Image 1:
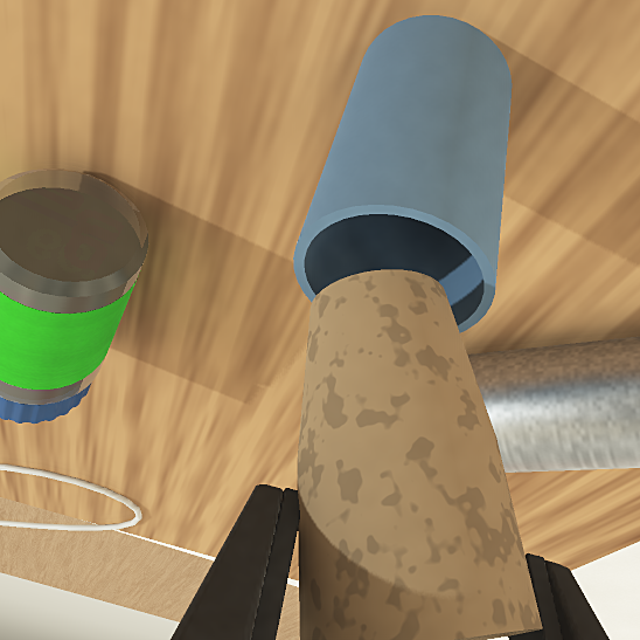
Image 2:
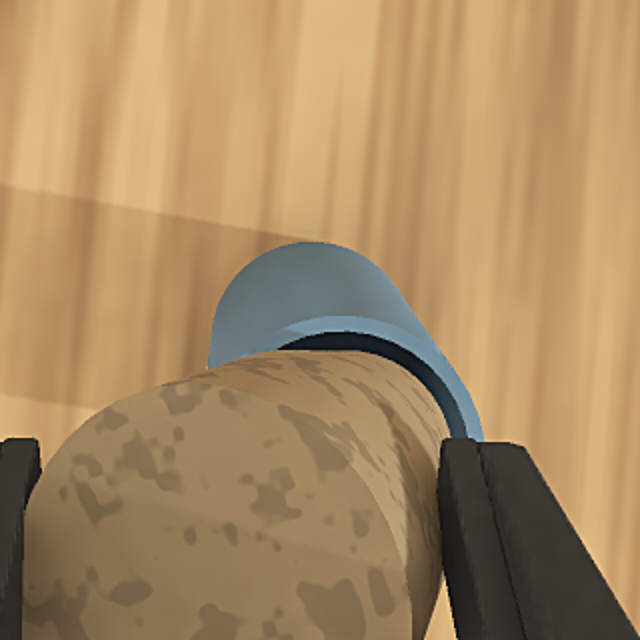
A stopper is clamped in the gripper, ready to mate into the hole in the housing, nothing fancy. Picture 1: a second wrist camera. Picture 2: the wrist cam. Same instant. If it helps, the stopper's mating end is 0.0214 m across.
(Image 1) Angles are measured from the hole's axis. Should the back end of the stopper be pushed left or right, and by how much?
Left, 17.6°
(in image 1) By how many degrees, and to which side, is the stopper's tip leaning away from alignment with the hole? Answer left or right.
17.6 degrees, left
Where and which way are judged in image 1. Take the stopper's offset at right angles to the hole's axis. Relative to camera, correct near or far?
Near
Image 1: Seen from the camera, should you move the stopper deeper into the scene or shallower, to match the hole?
Shallower
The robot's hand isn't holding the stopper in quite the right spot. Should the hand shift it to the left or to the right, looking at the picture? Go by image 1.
It should shift it to the right.
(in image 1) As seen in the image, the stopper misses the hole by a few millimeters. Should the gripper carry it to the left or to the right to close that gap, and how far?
To the right, 1.1 mm
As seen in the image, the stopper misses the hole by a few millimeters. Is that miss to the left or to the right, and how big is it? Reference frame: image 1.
To the left, 1.1 mm
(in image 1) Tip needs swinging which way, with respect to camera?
Away from the camera.
